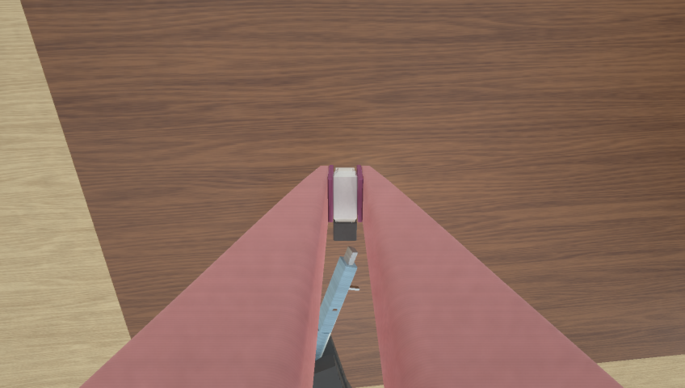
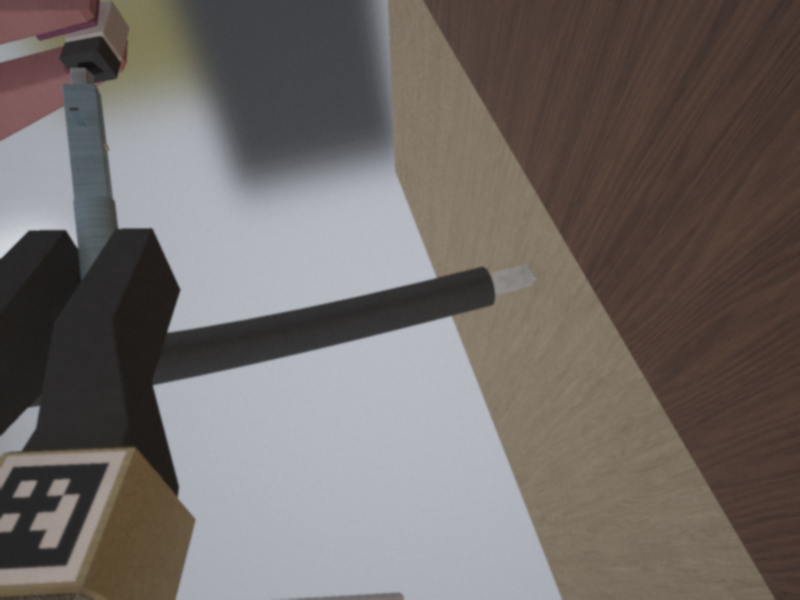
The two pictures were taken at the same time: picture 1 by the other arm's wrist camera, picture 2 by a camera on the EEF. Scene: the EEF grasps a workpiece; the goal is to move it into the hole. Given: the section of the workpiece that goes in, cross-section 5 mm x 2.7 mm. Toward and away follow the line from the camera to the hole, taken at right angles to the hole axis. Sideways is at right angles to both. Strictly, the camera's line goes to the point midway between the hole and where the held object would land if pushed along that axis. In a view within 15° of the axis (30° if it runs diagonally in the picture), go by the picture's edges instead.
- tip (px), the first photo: x=353, y=249
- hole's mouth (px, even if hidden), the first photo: x=344, y=235
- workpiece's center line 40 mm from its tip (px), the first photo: x=318, y=337
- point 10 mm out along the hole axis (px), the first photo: x=344, y=261
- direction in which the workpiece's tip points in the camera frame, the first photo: [0.33, -0.91, -0.26]
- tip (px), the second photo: x=79, y=71
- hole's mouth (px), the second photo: x=89, y=68
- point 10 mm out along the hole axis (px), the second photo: x=81, y=93
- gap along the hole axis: 6 mm
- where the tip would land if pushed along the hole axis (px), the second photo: x=84, y=56
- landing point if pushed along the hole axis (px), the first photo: x=353, y=234

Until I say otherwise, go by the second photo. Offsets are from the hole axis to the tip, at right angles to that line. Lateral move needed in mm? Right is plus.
2 mm

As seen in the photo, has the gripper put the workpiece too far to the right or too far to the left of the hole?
It has put it too far to the left.

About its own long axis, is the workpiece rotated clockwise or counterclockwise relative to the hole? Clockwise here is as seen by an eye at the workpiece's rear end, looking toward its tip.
clockwise

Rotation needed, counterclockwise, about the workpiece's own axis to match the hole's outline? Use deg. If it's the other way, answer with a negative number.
21.4

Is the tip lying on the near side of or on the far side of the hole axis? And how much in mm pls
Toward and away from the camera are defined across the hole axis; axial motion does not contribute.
near side, 3 mm

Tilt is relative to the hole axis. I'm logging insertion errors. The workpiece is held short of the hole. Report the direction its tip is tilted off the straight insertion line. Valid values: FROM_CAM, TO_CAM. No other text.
TO_CAM

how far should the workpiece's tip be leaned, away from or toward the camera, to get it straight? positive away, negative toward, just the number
+11.6°

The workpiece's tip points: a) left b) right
a

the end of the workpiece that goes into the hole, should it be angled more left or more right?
right

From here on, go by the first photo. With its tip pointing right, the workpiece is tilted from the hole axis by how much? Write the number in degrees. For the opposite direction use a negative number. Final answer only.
19.6

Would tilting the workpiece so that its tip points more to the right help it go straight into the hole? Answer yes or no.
no

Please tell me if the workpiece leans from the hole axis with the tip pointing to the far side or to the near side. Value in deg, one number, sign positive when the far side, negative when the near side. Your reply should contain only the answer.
-2.2

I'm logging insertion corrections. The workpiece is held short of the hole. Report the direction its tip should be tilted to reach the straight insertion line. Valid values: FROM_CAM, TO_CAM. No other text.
FROM_CAM
